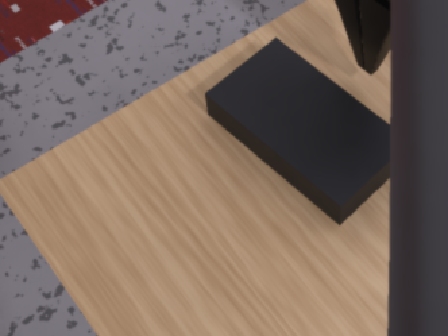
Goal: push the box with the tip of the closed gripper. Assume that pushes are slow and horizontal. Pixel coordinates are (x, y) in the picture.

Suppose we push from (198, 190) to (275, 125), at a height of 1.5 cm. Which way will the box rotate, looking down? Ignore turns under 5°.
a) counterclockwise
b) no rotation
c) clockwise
c
